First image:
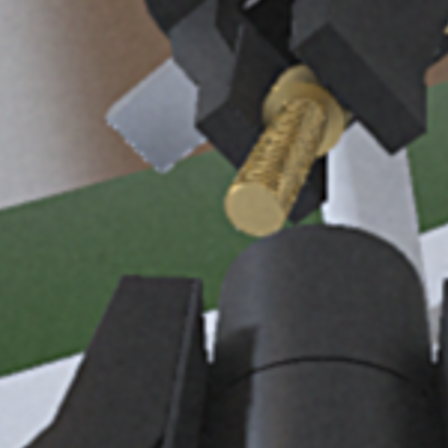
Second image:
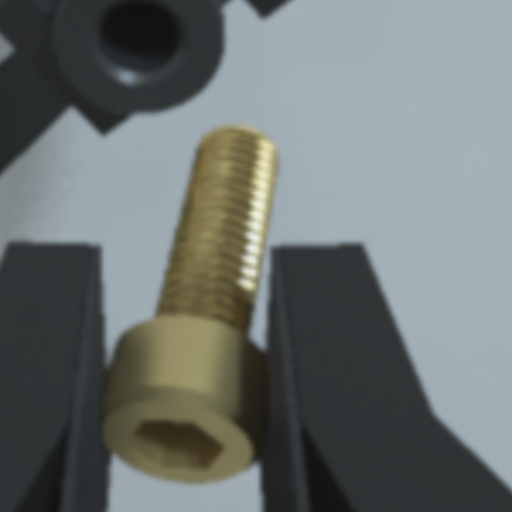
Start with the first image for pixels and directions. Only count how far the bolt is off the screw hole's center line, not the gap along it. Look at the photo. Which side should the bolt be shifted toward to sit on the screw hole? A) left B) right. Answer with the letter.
B
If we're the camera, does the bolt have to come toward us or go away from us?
toward us
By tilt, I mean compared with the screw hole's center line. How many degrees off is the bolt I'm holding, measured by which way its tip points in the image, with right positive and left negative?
-13°
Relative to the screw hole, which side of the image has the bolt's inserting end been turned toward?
Left
